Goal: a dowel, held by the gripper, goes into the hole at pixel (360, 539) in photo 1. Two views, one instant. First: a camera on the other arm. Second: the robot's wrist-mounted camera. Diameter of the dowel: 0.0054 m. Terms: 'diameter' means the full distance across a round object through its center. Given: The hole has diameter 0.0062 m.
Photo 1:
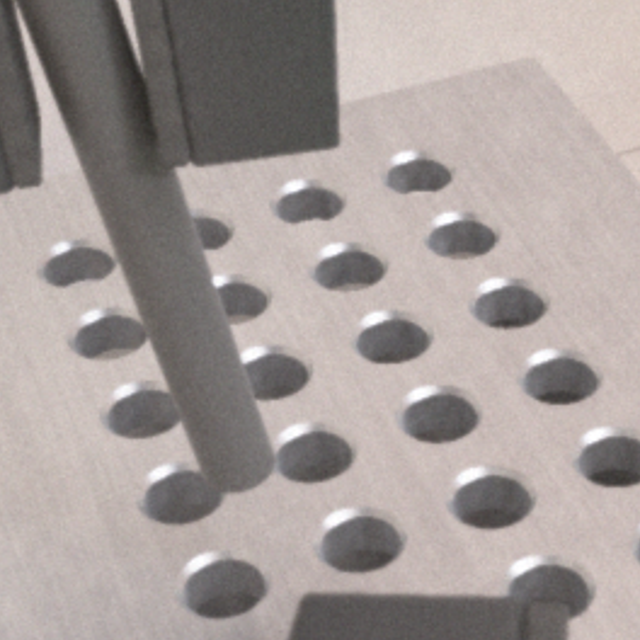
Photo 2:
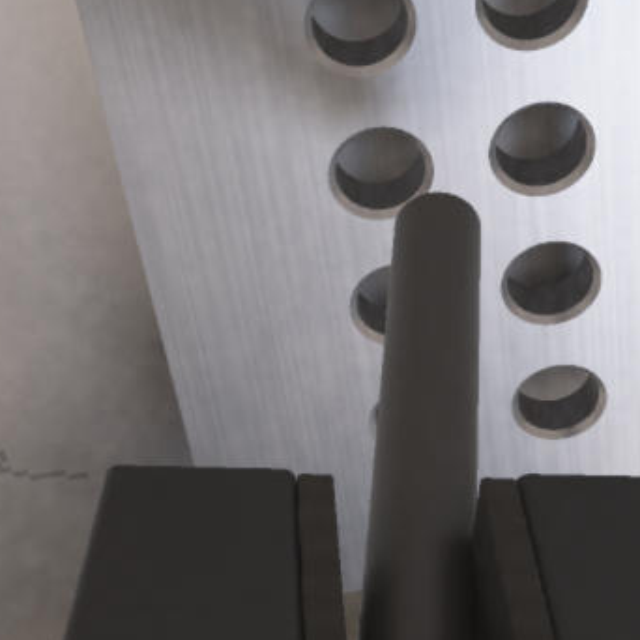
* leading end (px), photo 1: (241, 472)
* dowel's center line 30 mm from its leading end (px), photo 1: (118, 139)
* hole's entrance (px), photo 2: (542, 150)
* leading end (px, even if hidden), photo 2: (438, 222)
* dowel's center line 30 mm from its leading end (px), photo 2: (420, 558)
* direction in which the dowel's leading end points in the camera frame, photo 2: [0.10, -0.65, 0.76]
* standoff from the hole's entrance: 9 mm
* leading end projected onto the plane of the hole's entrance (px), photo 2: (425, 150)
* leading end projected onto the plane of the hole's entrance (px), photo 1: (258, 560)
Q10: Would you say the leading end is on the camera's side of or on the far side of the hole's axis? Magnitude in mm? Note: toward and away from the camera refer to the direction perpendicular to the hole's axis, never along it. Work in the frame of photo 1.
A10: 0 mm
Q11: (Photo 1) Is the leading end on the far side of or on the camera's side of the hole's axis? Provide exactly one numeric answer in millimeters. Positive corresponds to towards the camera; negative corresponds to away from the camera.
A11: 0
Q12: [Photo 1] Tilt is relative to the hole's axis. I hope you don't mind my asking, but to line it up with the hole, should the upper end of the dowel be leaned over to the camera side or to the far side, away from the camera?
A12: Far side
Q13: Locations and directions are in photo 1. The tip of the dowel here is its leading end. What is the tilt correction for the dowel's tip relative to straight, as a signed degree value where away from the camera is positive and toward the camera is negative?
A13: -2.0°
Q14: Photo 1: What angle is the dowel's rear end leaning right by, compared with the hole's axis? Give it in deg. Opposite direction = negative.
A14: -6.8
